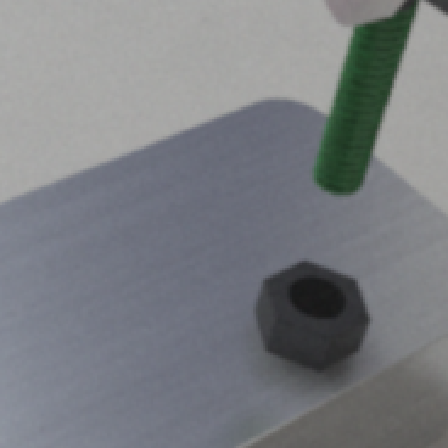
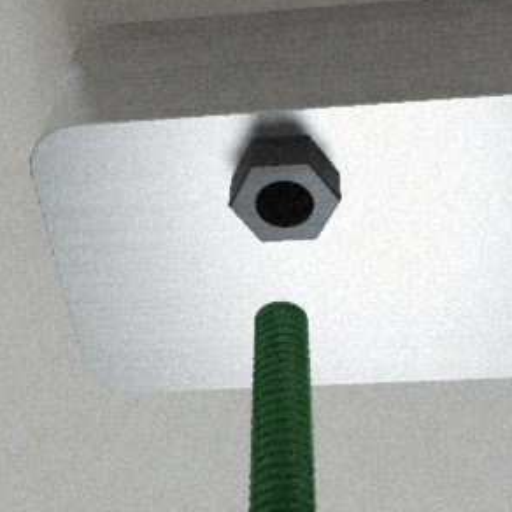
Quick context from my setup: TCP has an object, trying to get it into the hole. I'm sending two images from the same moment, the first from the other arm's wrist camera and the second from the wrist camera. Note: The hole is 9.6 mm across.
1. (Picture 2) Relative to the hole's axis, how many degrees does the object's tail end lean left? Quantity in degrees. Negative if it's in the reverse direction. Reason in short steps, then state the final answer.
Tip at [281, 319]
20 mm back along its center line: [282, 436]
If it were straight, that would be at [278, 436]
The difference has a component of 3.7 px right
At about 8.04 px/mm, that's 3.7 / 8.04 = 0.5 mm
Its tail end leans asin(0.5 / 20) = 1° that way, so its tip points left
=> -1
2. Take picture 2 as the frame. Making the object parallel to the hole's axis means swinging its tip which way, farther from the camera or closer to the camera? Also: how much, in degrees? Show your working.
If it were straight, the object would be seen about 45° from end-on
It's seen about 45° from end-on
Its tail end leans 45 - 45 = 0°
=> 0°
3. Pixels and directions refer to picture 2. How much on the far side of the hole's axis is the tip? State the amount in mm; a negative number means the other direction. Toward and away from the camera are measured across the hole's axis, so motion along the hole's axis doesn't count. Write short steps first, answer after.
Picture 2: tip at [281, 319], hole at [284, 204]
Picture 1: tip at [336, 180], hole at [317, 297]
Let g be the gap along the axis, d the offset away from picture 2's camera, and s the offset to the right in picture 2
s ≈ 0.0 mm
In picture 2 it looks 16.2 mm out along the axis: 0.62 g + 0.79 d = 16.2
In picture 1 it looks -2.7 mm across the axis (right is positive): -0.76 d - 0.65 s = -2.7
Solving: g = 21.6 mm, d = 3.6 mm
=> 3.6
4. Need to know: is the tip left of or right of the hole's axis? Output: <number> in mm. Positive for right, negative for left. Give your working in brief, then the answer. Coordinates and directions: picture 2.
Tip at [281, 319], hole at [284, 204]
Gap along the axis ≈ 21.6 mm
Pushed straight in, it lands at [283, 222]
Its miss has a component of 0.3 px left
Scale that way ≈ 6.22 px/mm
Offset = 0.3 / 6.22 = 0.0 mm
=> 0.0
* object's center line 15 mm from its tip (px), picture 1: [360, 101]
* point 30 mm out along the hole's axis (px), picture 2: [281, 345]
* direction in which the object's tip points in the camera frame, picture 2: [0.03, -0.50, 0.87]
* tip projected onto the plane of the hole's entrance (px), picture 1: [304, 282]
